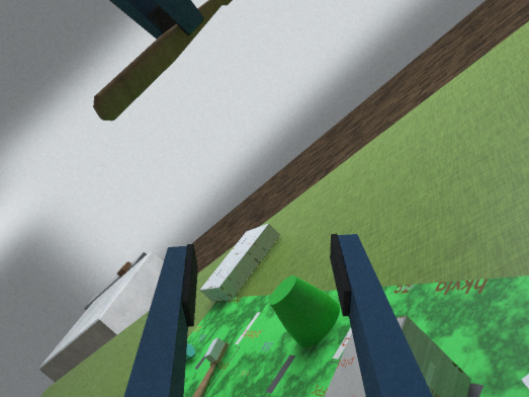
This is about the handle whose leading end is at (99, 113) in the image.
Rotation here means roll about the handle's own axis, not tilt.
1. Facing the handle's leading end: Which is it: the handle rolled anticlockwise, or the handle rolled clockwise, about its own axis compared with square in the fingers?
clockwise
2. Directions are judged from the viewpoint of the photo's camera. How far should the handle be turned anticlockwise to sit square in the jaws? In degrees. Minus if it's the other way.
30
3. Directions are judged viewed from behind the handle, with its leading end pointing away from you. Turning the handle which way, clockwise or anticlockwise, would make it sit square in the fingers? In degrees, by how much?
30° clockwise
